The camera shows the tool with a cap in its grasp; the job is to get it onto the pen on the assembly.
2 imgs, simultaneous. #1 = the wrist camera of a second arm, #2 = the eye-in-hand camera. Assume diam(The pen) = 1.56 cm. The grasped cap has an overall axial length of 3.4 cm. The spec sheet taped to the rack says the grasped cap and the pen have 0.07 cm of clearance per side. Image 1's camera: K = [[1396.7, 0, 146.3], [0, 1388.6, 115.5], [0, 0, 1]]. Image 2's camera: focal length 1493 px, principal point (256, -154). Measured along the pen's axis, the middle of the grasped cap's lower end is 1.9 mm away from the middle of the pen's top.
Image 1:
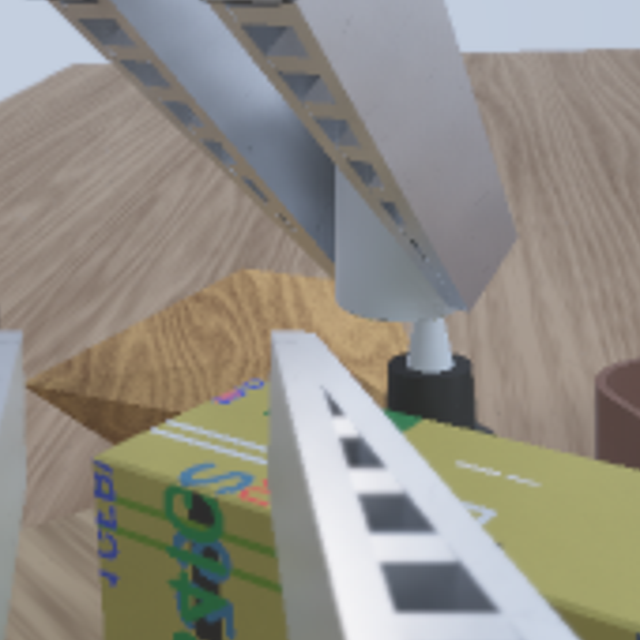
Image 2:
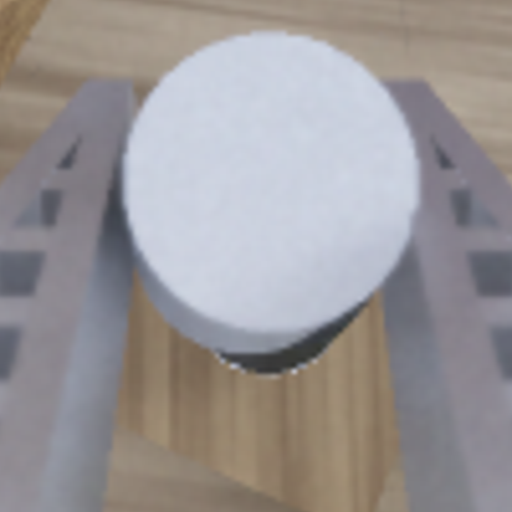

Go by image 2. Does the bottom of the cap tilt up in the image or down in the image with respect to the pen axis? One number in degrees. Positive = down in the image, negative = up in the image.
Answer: -1
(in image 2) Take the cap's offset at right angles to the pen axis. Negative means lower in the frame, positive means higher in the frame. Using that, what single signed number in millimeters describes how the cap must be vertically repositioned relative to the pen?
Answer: +3 mm
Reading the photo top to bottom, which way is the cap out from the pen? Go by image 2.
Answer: Toward the bottom
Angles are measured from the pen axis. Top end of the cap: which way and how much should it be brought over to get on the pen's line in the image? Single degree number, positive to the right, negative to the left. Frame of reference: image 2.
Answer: -3°
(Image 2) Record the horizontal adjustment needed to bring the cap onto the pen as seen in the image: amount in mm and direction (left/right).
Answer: 4 mm right
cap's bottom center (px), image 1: (398, 301)
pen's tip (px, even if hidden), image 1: (428, 313)
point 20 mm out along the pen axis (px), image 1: (425, 197)
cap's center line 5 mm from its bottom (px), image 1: (398, 273)
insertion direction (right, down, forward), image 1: [0.06, 0.99, 0.16]
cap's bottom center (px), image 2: (246, 235)
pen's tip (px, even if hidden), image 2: (287, 204)
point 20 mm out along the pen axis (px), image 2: (295, 167)
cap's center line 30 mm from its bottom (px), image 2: (267, 185)
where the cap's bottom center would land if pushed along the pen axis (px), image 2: (246, 237)
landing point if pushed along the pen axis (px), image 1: (398, 312)
